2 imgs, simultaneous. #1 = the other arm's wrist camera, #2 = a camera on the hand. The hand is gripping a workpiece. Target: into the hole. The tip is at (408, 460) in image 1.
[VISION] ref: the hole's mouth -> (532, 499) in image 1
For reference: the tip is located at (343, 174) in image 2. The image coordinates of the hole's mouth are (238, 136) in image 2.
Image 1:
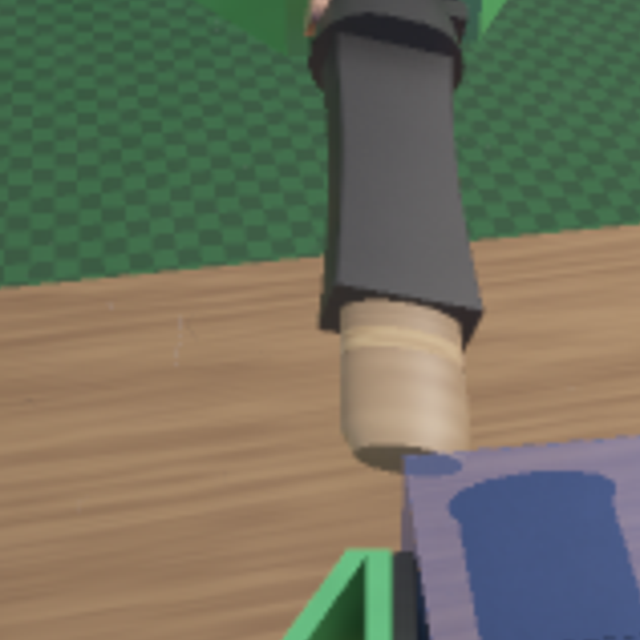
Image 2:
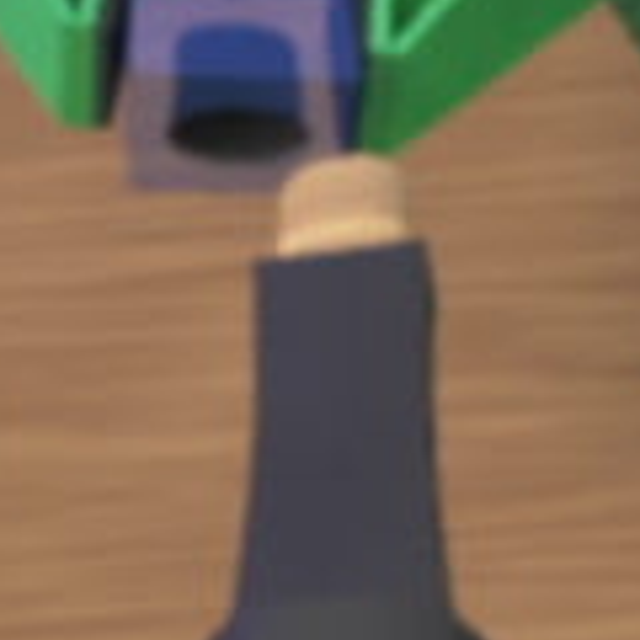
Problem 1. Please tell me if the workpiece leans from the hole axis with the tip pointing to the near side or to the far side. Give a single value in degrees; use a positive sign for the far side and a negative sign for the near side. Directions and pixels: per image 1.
1

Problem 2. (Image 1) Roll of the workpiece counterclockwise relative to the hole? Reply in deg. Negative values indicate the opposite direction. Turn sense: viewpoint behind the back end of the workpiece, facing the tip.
16

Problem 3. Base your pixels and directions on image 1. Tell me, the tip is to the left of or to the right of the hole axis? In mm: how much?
10.5 mm left

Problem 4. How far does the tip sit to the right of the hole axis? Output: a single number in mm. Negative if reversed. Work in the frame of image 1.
-10.5

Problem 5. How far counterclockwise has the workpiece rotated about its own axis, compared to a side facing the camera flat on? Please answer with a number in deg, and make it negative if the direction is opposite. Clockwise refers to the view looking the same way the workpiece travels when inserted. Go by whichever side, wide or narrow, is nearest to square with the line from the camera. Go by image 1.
19

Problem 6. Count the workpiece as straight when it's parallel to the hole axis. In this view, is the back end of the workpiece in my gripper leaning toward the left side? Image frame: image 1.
No
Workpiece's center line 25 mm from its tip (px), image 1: (397, 262)
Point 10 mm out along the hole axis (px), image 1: (510, 409)
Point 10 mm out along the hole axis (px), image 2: (241, 196)
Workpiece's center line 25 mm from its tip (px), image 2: (344, 338)
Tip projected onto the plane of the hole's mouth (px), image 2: (339, 142)
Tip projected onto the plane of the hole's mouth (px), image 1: (416, 511)

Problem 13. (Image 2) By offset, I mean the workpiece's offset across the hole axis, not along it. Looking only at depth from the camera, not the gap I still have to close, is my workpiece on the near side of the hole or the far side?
It's on the far side.

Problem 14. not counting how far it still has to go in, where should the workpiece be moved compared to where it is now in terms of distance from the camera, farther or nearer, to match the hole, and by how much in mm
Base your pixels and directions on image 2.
nearer, 1.8 mm
